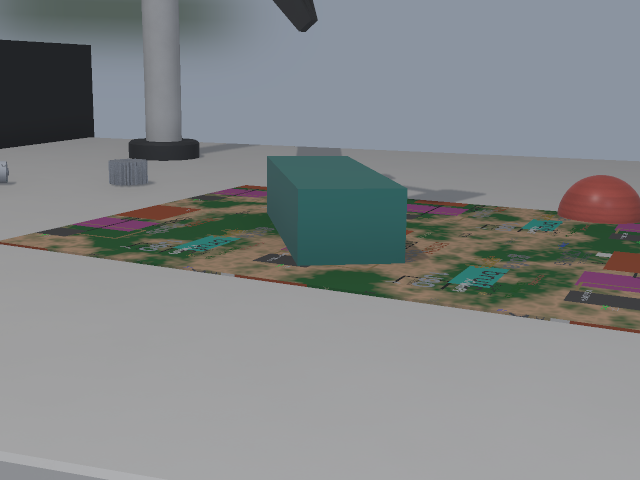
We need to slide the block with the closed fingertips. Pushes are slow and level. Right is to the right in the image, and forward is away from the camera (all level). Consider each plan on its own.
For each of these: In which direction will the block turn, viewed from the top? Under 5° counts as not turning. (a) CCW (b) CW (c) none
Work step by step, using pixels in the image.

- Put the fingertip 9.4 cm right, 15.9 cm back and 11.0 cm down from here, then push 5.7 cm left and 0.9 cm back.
Center of mass: [326, 202]
Path: [456, 201] to [364, 202]
Looking along the push, its line passes 7.9 cm left of the center of mass.
Pushing on the left turns it clockwise.
Answer: b

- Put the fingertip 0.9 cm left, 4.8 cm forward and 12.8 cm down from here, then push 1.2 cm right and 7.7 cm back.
Center of mass: [326, 202]
Path: [297, 182] to [310, 196]
Looking along the push, its line passes 0.2 cm right of the center of mass.
That leaves almost no lever to turn it.
Answer: c

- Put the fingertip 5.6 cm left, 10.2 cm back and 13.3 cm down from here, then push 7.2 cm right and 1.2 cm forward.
Center of mass: [326, 202]
Path: [221, 217] to [326, 216]
The line of the push goes through the center of mass.
That leaves almost no lever to turn it.
Answer: c
